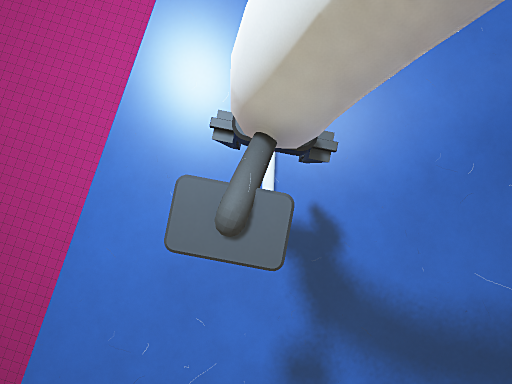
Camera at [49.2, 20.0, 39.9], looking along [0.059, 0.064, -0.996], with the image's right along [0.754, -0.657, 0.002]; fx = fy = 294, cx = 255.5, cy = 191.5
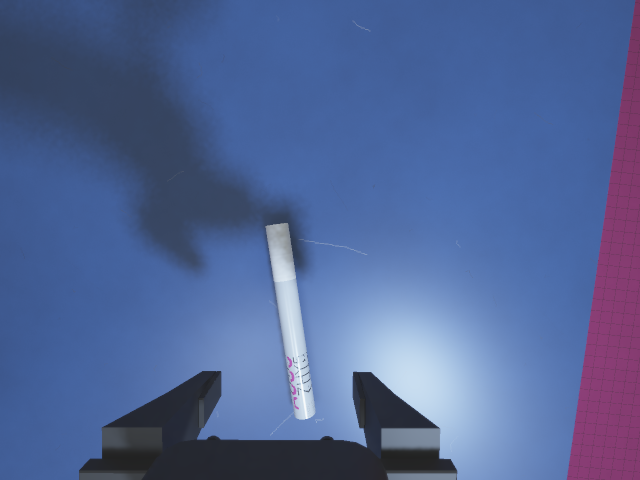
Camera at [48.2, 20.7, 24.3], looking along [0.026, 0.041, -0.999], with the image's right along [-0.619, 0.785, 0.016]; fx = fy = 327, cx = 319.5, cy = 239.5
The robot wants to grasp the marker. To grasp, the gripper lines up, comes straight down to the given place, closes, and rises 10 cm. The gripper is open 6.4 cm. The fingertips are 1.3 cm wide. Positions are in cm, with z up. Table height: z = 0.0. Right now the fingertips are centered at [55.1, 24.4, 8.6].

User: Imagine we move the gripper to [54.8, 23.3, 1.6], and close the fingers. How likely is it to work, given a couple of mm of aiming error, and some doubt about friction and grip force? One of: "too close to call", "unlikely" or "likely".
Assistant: unlikely
